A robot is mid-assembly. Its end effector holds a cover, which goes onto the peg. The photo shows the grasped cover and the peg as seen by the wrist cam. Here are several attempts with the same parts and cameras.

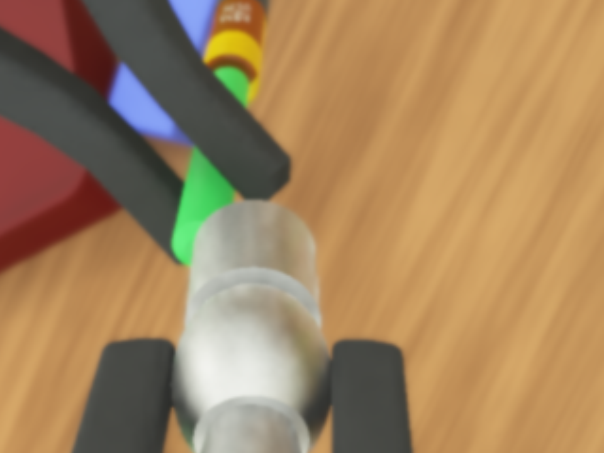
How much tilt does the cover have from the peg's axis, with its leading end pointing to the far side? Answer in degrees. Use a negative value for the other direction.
0
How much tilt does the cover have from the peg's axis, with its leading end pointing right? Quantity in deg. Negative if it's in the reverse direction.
-2
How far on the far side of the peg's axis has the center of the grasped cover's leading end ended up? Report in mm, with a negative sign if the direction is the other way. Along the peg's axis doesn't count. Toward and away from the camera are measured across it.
-1.0
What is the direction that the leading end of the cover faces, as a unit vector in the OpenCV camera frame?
[-0.03, -0.52, 0.85]

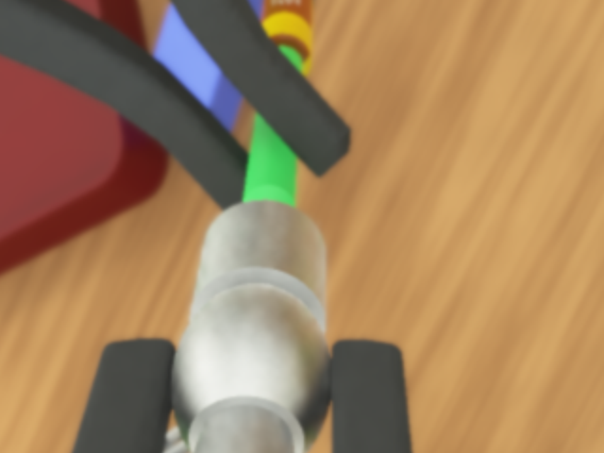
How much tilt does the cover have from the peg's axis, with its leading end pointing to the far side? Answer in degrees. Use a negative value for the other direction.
0
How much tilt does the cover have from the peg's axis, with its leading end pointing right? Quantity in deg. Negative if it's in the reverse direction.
0
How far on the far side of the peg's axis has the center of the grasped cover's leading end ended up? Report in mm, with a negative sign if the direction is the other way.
0.0
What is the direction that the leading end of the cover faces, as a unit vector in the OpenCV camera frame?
[0.02, -0.52, 0.85]

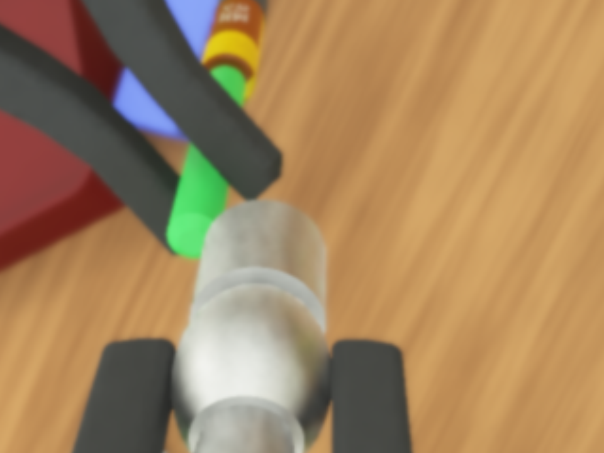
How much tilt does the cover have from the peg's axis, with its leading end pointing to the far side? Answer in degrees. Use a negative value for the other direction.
0
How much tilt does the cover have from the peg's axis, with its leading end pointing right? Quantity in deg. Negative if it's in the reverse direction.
0
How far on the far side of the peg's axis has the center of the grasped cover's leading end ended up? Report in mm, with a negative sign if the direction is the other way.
-3.5
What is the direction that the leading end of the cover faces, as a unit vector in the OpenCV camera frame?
[0.02, -0.52, 0.85]

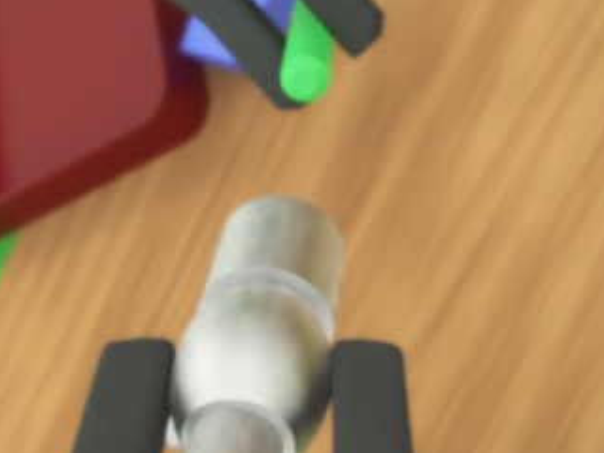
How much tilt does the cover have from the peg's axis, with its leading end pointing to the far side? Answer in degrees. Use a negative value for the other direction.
-1
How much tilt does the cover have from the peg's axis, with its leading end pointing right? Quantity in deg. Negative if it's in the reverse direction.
+3
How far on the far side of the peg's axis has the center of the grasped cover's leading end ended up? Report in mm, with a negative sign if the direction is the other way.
+8.9
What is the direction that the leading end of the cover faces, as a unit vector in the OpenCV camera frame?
[0.11, -0.55, 0.83]
